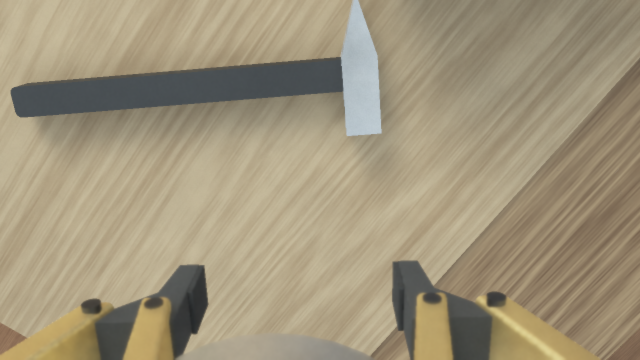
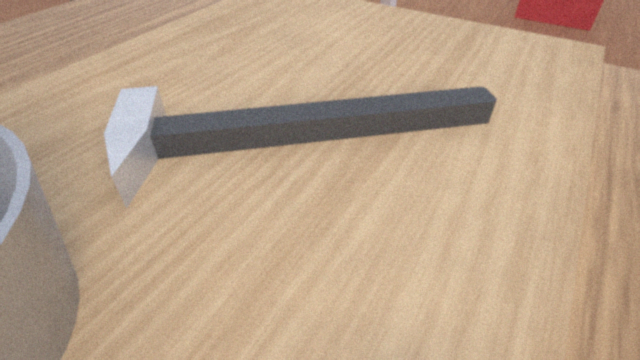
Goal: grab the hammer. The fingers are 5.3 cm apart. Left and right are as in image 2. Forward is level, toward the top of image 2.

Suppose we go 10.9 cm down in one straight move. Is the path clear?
Yes.
